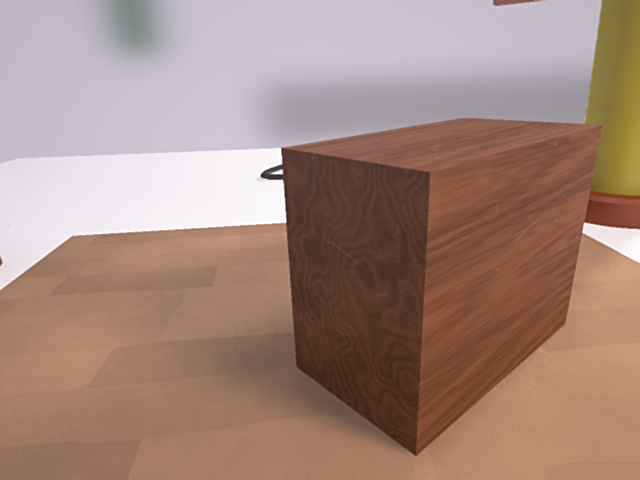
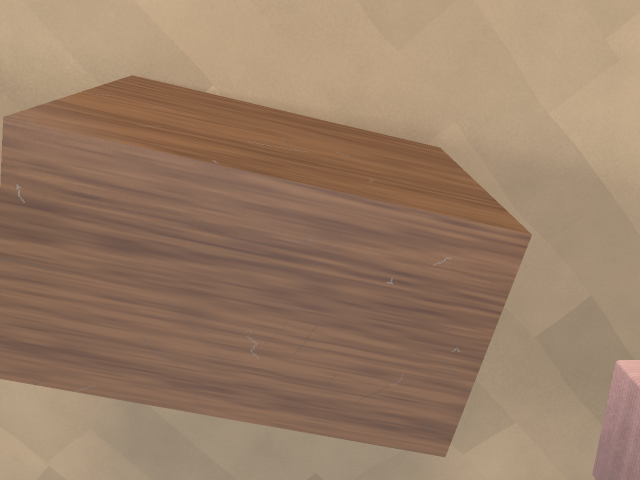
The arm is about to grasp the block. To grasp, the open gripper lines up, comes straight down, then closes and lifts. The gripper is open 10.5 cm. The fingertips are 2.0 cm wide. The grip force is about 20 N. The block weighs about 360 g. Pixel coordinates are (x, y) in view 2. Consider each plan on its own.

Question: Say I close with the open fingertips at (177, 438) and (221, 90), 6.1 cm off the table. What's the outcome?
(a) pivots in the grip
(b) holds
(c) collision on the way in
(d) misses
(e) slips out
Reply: b

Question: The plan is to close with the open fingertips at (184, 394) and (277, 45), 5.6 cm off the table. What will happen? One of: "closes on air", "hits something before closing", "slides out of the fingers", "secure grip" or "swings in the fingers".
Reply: secure grip

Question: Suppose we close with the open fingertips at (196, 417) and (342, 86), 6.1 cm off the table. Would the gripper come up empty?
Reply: No.

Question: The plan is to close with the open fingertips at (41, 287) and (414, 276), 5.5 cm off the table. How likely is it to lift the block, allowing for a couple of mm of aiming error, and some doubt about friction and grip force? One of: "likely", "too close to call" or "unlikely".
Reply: unlikely

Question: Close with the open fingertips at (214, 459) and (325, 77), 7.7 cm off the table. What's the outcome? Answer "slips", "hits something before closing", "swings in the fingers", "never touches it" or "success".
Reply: success

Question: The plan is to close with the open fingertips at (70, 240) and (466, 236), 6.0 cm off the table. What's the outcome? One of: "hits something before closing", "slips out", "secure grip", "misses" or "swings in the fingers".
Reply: hits something before closing
